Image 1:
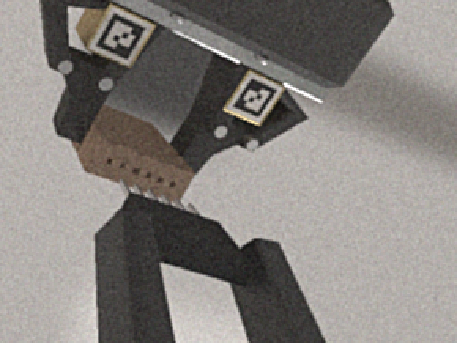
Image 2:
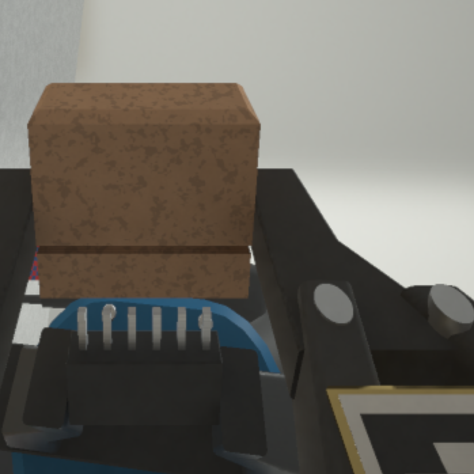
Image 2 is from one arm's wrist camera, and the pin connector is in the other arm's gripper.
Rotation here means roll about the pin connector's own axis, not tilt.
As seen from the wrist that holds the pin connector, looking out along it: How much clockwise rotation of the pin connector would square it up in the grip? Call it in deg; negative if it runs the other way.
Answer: -5.5
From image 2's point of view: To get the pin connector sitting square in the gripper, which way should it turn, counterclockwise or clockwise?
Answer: clockwise
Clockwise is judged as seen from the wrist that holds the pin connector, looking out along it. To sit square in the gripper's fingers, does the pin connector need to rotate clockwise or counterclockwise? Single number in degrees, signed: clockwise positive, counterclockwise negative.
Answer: -5.5
